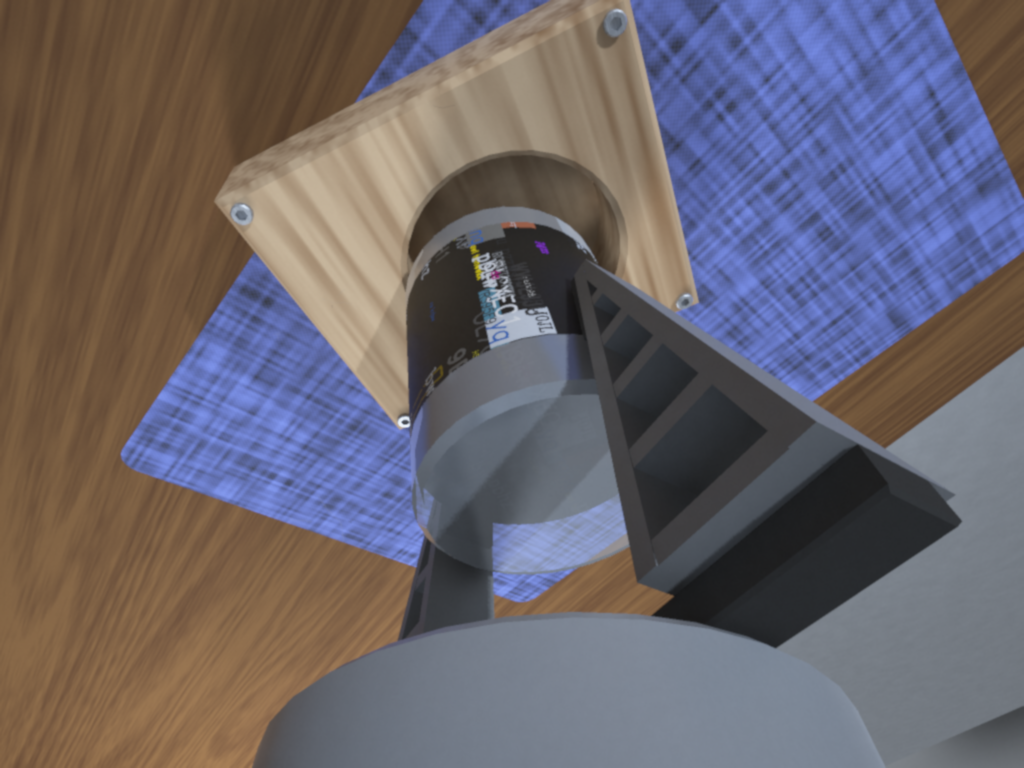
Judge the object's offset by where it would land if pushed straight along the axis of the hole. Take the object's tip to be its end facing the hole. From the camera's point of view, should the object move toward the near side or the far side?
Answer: Toward the near side.
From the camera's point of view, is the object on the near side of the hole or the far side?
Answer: The far side.
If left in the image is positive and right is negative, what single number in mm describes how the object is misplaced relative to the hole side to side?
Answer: +7 mm
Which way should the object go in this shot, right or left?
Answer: It should go right.
